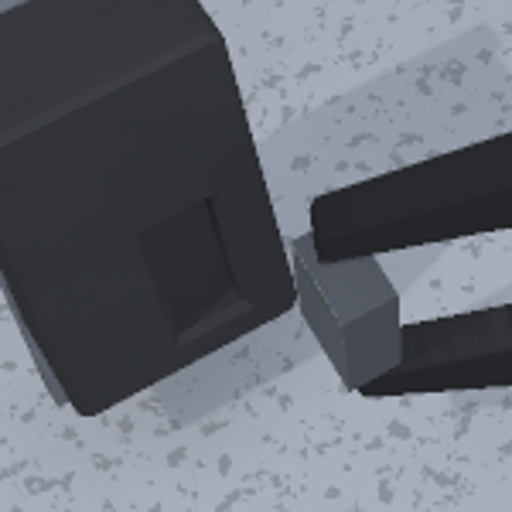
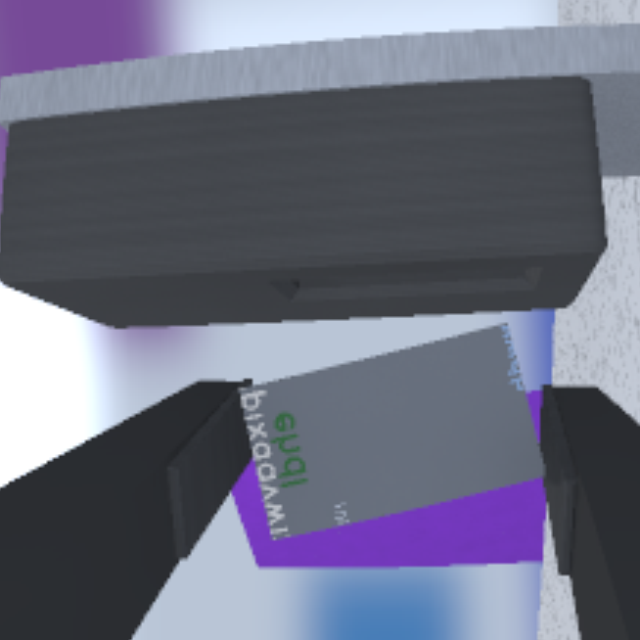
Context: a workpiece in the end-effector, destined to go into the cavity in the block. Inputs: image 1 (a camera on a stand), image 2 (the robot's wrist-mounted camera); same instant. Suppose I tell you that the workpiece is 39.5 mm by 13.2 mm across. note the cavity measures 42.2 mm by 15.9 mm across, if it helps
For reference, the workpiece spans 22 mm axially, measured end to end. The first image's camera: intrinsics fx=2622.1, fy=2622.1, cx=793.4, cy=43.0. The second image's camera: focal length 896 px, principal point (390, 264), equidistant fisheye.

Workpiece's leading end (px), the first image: (322, 263)
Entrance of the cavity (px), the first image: (197, 271)
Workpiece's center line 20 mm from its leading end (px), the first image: (368, 336)
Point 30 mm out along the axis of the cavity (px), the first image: (260, 369)
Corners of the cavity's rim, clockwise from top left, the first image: (145, 235), (213, 200), (246, 305), (182, 339)
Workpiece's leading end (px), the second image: (376, 361)
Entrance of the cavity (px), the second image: (408, 285)
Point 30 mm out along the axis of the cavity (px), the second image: (414, 456)
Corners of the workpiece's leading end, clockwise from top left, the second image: (238, 388), (507, 322), (503, 335), (260, 395)
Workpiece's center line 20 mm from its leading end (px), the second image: (407, 493)
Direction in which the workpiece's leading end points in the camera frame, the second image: [-0.23, -0.94, 0.23]
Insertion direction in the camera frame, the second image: [-0.03, -0.98, 0.22]
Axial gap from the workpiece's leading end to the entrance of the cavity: 15.9 mm
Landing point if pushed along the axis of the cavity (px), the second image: (373, 258)
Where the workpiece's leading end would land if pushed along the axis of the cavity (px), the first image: (288, 213)
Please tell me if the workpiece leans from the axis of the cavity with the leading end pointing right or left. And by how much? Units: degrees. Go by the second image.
Left, 12°
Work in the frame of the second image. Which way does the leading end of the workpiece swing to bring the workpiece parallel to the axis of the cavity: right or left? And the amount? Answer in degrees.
Right, 12°
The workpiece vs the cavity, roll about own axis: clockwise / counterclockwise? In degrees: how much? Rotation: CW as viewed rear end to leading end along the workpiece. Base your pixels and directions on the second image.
0°
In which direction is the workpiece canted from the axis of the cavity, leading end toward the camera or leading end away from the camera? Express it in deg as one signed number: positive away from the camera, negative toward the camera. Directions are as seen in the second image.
1
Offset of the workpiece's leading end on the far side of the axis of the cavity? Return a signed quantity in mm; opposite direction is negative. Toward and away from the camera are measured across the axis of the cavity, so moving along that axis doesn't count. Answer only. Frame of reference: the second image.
-22.6
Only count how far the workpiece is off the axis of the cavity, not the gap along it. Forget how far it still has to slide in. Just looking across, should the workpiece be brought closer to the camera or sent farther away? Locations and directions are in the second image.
farther away
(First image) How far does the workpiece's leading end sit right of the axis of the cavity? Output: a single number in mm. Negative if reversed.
23.3
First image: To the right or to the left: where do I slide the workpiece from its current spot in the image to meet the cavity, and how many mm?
To the left, 23.3 mm
